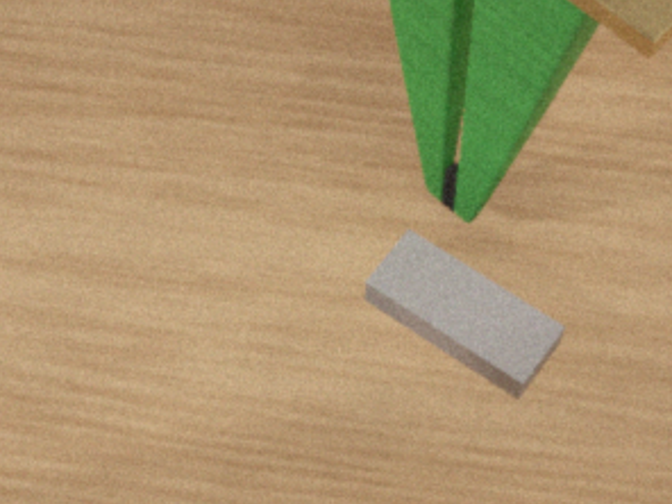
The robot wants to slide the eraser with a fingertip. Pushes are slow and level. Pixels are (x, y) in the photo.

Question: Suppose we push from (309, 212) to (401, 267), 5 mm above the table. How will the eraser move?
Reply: It slides along with almost no turn.
